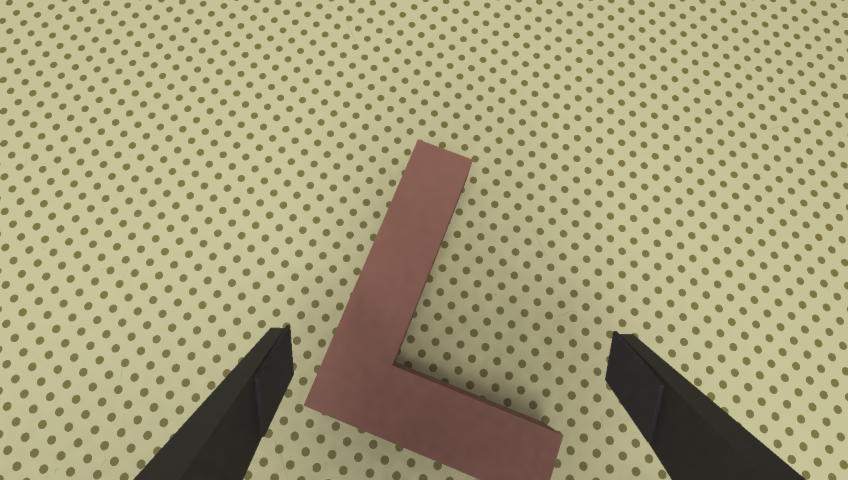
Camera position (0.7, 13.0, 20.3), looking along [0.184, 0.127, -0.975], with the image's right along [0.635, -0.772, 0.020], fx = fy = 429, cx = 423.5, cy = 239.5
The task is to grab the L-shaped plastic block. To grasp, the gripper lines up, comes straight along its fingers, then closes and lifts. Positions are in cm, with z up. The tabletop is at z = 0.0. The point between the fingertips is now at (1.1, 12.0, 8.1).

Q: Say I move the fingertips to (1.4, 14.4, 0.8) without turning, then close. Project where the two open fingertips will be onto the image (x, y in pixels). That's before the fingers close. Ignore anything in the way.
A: (303, 304) and (498, 308)

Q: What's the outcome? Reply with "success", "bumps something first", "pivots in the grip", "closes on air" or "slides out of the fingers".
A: success
